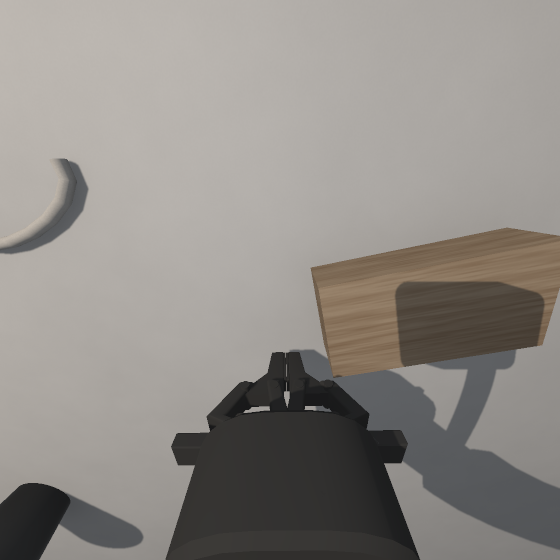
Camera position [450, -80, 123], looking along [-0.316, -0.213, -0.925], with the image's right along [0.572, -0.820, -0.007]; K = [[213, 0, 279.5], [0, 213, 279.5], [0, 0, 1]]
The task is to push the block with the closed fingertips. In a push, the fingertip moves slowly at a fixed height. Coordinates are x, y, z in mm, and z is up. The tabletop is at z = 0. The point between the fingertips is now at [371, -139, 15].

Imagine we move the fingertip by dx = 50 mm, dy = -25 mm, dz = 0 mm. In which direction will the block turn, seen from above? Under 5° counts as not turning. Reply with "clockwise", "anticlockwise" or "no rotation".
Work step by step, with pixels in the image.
The push goes from [285, 357] to [368, 323].
In the image, it goes mostly right.
The center of mass is at [418, 303].
The push's line passes through the center of mass.
Pushing right, through the center of mass, slides it with almost no turn.
Answer: no rotation
